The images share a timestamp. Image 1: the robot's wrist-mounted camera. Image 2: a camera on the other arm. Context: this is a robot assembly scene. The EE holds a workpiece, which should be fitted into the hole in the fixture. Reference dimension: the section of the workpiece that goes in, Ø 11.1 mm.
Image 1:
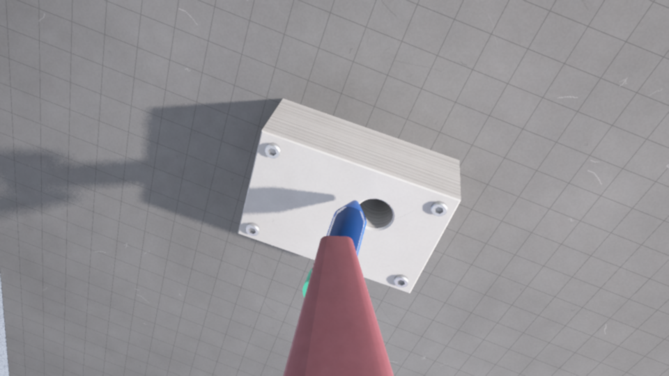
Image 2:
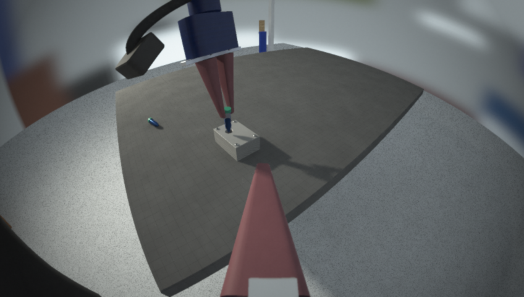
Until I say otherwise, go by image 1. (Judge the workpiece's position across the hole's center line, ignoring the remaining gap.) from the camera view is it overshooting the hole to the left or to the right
to the left
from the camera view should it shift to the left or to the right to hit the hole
to the right
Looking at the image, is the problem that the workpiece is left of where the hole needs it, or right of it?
It's left of it.
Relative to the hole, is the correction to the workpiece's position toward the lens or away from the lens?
Away from the lens
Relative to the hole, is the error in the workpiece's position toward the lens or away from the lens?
Toward the lens
